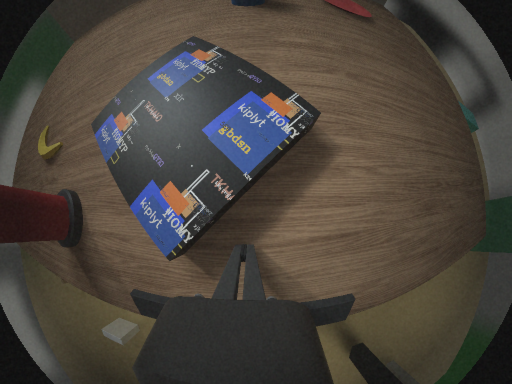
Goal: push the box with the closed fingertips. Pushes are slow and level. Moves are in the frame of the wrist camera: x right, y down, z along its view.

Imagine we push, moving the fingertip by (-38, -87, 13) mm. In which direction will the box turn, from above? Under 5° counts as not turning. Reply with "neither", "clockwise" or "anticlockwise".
neither
